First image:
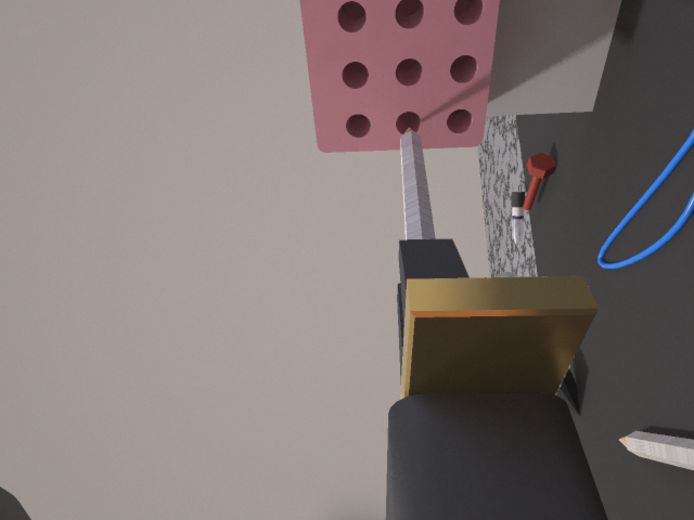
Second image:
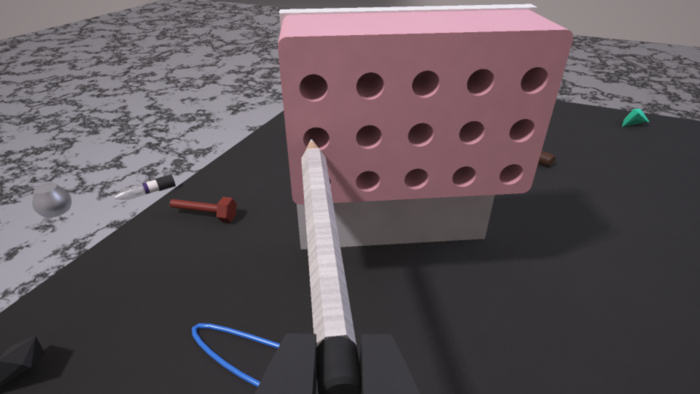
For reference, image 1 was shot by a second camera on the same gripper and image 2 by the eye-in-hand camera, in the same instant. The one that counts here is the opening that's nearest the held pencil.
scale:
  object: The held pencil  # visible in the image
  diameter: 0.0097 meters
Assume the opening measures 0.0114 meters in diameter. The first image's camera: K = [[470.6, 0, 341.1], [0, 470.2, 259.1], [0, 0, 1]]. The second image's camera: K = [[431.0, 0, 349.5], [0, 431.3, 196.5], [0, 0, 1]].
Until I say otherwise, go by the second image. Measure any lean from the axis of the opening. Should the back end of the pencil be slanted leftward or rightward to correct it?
It should be slanted leftward.
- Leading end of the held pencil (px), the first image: (409, 128)
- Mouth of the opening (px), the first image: (408, 123)
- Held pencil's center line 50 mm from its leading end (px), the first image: (414, 179)
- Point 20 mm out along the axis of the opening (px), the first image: (410, 143)
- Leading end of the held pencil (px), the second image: (311, 140)
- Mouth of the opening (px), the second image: (316, 139)
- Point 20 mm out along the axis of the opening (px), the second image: (317, 162)
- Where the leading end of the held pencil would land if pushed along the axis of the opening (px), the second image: (311, 140)
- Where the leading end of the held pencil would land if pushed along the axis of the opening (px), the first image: (409, 128)
